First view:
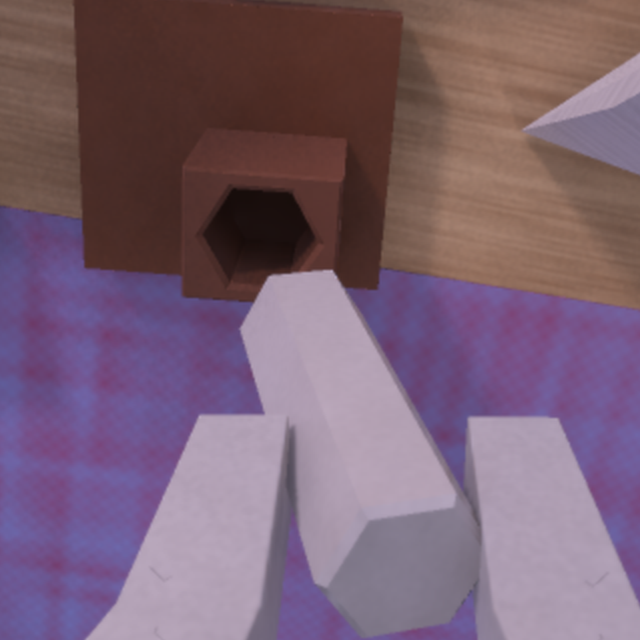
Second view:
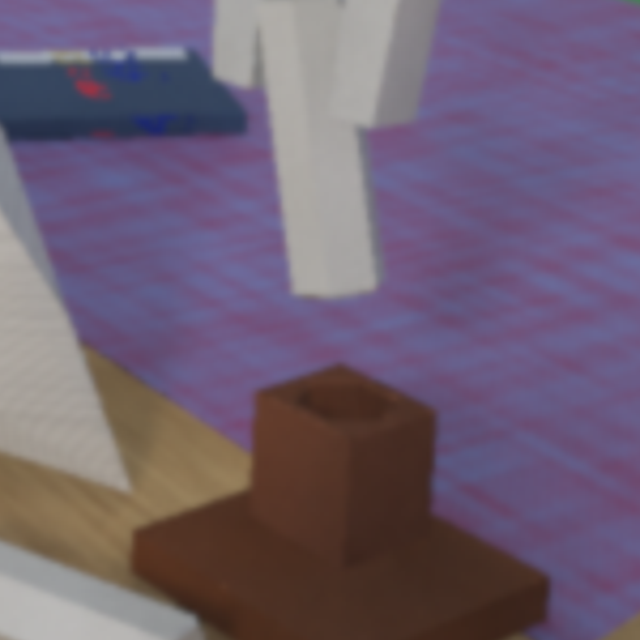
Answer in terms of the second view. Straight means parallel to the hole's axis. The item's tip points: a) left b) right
b

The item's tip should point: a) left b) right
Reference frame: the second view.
a

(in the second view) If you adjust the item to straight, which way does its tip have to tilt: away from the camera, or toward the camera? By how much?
Away from the camera, 10 degrees

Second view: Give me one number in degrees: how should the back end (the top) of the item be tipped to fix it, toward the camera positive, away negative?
+10°

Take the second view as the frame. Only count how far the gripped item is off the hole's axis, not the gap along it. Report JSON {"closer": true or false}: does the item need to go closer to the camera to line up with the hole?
{"closer": true}

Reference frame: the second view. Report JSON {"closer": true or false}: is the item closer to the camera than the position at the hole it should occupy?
{"closer": false}

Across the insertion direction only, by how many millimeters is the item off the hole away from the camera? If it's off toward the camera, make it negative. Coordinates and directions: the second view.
+7.0 mm

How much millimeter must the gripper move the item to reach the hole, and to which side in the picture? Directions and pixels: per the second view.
1.5 mm to the right
